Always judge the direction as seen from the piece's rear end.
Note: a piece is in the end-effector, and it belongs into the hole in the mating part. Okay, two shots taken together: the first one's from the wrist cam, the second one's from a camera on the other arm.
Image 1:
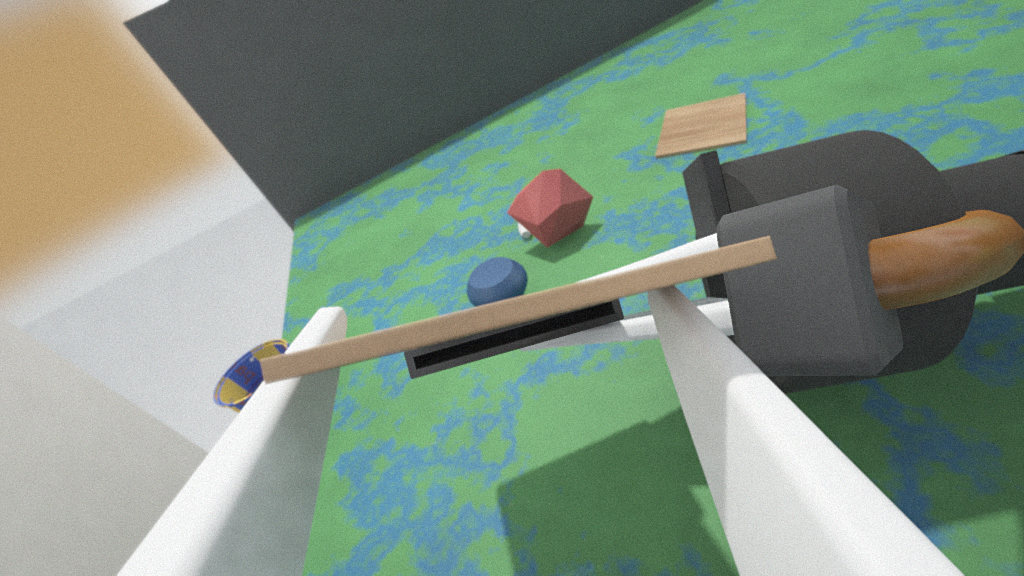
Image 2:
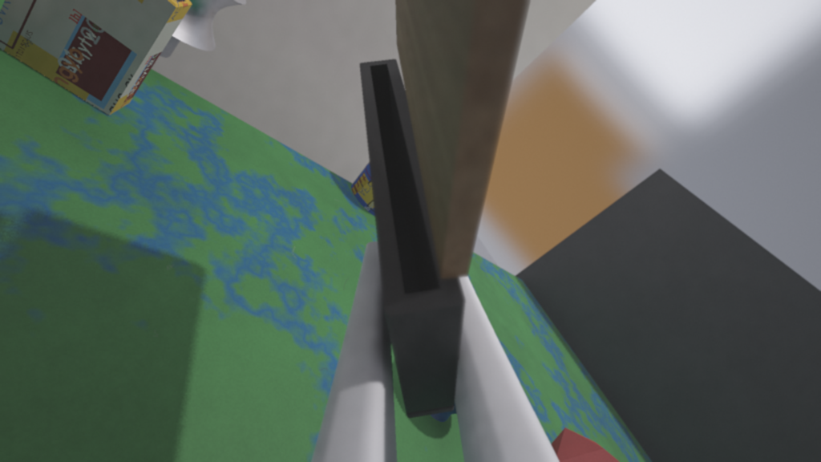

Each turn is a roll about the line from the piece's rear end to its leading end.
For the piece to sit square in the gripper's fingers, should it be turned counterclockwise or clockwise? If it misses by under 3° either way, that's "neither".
clockwise
